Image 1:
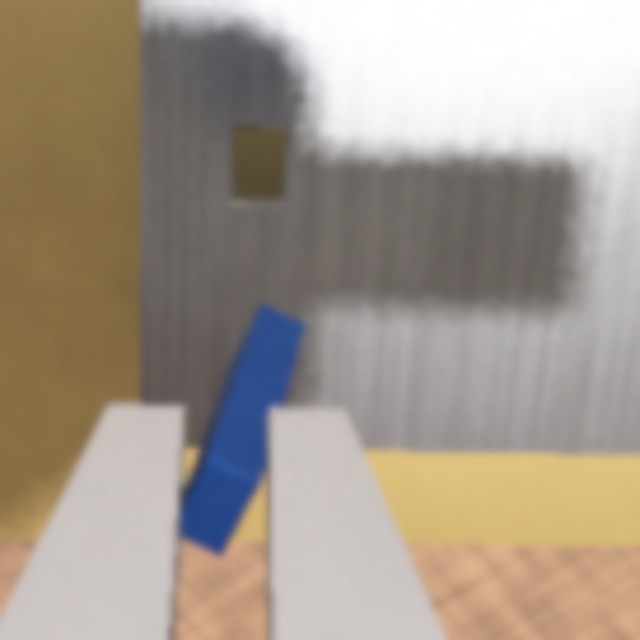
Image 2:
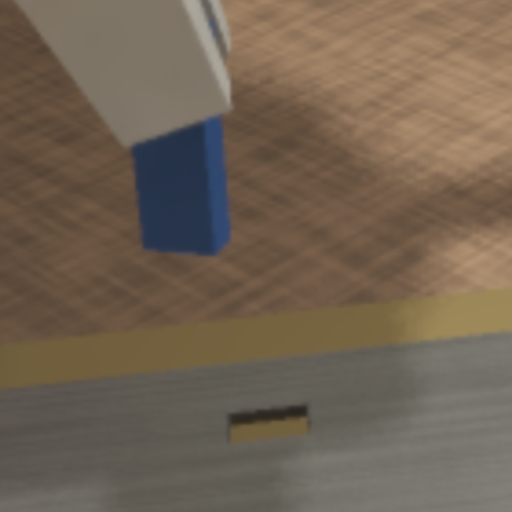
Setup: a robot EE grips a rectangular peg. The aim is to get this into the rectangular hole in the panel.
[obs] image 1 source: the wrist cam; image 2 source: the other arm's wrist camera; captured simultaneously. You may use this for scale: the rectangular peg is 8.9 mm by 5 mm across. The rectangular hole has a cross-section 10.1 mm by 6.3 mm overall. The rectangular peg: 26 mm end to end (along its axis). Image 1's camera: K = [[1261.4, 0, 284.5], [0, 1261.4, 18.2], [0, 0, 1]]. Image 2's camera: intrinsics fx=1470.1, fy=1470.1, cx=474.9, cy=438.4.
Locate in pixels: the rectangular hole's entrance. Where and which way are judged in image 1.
[259, 167]
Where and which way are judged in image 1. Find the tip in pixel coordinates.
[267, 345]
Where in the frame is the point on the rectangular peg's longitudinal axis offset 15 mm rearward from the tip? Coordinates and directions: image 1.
[238, 432]
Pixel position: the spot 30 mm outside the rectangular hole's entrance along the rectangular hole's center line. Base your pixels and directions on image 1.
[260, 311]
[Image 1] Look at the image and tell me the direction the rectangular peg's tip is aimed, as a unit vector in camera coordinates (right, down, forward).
[0.16, -0.29, 0.94]
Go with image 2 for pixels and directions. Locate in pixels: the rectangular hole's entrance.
[267, 421]
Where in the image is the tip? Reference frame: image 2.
[187, 246]
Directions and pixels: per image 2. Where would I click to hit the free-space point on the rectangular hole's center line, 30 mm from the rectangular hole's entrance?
[234, 219]
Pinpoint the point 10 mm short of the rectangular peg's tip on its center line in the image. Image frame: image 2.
[179, 163]
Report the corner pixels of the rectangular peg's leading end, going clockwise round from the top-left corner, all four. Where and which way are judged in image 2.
[142, 251], [160, 236], [231, 242], [215, 257]
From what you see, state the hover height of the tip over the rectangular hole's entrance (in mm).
27.6
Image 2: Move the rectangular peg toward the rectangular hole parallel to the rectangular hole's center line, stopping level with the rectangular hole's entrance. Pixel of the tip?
[222, 431]
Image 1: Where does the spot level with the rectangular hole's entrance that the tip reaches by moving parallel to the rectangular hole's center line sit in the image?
[264, 208]
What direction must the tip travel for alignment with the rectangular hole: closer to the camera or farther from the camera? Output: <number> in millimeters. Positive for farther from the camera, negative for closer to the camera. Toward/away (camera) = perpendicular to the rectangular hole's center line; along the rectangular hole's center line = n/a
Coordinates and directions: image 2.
+0.3
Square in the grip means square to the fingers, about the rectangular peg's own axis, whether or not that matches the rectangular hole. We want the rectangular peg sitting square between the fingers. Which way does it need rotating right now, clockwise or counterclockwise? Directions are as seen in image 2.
It needs rotating counterclockwise, by 21°.
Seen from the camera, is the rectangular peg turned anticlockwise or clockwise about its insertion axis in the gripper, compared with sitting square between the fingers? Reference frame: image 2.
Clockwise
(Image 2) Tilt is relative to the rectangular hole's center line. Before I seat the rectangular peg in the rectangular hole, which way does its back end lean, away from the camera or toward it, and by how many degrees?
Away from the camera, by 10 degrees.
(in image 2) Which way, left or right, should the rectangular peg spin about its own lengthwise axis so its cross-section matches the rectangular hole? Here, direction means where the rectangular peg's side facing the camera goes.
right
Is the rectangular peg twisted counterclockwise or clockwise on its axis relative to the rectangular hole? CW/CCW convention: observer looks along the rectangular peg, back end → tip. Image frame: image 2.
clockwise
